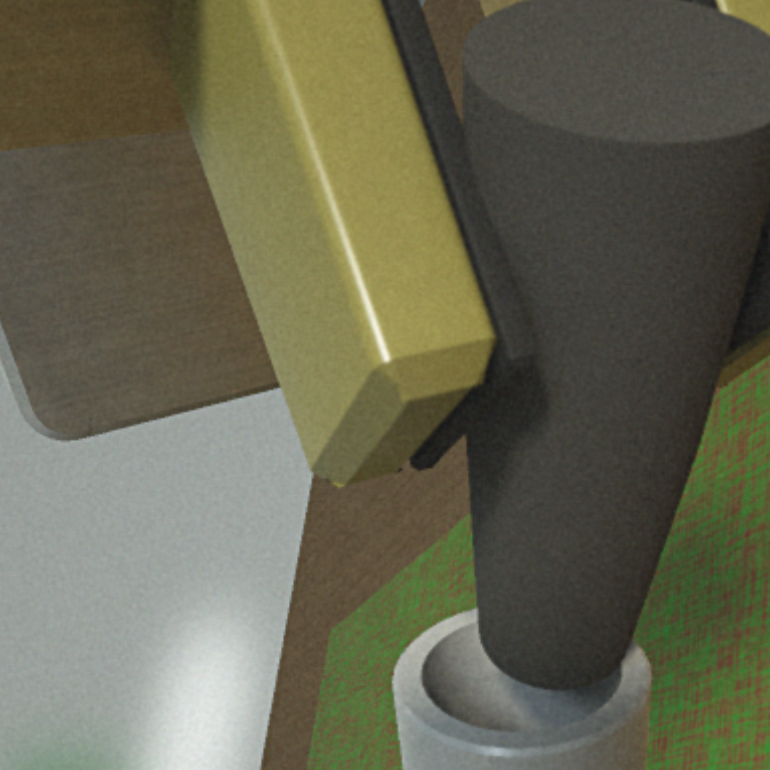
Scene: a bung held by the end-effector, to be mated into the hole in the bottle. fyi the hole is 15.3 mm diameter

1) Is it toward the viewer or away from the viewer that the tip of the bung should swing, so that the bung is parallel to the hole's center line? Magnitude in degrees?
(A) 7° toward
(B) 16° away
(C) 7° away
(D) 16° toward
D
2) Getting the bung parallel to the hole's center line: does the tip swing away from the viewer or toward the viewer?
Toward
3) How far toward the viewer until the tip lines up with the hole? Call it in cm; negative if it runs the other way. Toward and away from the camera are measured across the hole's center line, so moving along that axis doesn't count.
0.24
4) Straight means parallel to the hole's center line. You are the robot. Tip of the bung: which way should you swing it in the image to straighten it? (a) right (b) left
a
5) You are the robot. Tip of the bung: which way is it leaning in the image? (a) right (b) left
b
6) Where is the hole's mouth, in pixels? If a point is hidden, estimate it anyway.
(521, 668)
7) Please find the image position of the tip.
(554, 629)
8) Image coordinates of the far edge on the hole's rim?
(521, 614)
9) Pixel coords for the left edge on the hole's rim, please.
(421, 670)
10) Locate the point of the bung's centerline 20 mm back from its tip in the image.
(583, 416)
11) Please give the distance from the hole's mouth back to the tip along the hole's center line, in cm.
0.19
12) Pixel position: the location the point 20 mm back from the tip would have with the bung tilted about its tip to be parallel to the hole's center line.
(551, 370)
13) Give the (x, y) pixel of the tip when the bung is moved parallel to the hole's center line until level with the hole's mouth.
(554, 649)
